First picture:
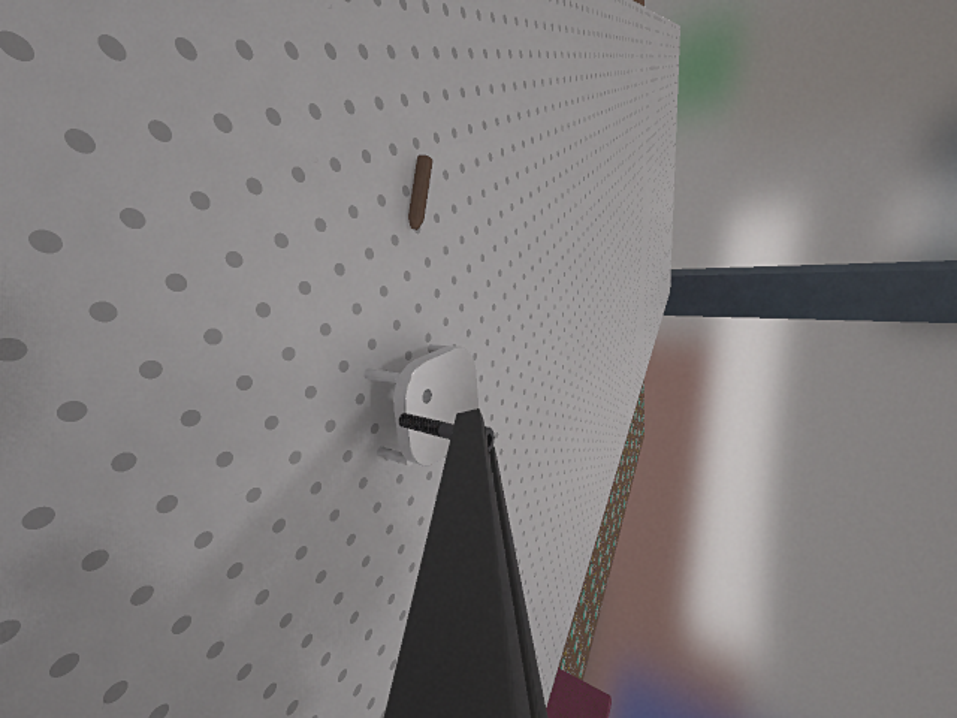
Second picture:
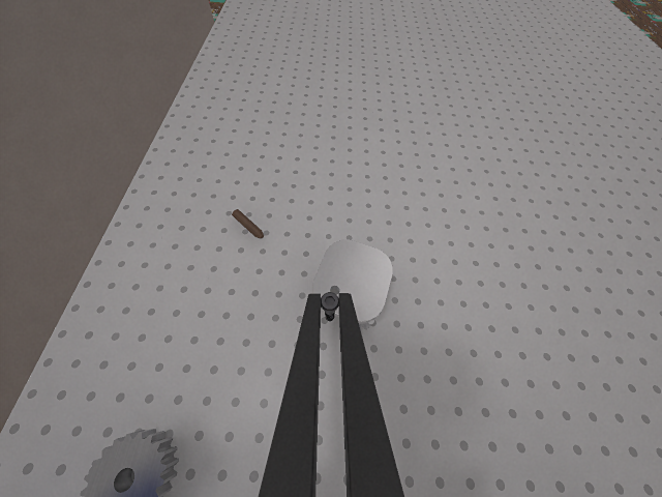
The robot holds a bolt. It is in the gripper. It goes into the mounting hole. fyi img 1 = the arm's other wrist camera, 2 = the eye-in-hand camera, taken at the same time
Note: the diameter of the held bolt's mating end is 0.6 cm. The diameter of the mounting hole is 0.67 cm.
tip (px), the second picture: [329, 316]
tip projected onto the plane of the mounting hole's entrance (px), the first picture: [399, 418]
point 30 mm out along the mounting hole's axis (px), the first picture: [484, 406]
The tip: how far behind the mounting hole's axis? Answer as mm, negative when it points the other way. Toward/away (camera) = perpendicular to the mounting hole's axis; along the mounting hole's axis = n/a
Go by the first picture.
-14.5
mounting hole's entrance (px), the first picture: [427, 396]
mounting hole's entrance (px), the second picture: [334, 290]
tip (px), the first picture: [403, 419]
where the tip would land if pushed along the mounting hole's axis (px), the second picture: [329, 317]
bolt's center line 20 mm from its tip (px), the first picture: [440, 429]
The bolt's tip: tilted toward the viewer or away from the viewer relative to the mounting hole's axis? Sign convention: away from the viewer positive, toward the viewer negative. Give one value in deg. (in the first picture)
4
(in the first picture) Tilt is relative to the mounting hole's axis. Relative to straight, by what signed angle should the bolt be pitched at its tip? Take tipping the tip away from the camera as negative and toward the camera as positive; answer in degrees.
+4°
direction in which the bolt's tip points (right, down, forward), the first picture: [-0.81, -0.08, 0.58]
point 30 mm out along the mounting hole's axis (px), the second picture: [338, 273]
